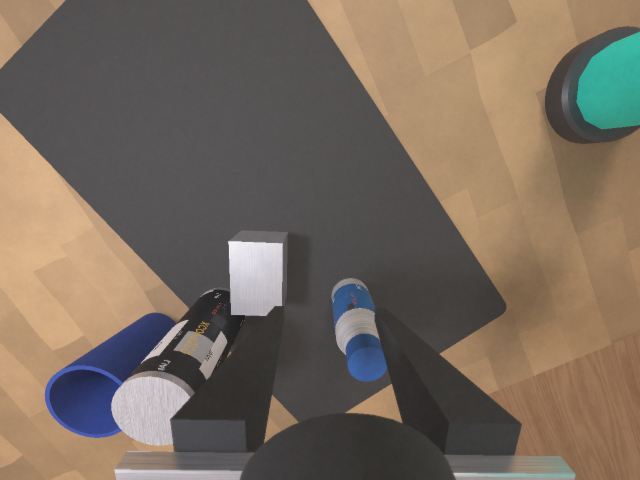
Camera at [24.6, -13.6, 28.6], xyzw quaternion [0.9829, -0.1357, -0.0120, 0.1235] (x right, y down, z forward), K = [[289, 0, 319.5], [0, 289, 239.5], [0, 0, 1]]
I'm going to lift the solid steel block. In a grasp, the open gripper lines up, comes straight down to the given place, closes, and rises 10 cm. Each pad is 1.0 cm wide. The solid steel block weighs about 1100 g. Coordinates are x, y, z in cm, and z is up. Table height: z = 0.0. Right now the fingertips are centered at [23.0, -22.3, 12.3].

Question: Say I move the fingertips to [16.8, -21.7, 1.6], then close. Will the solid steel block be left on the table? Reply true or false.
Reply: false
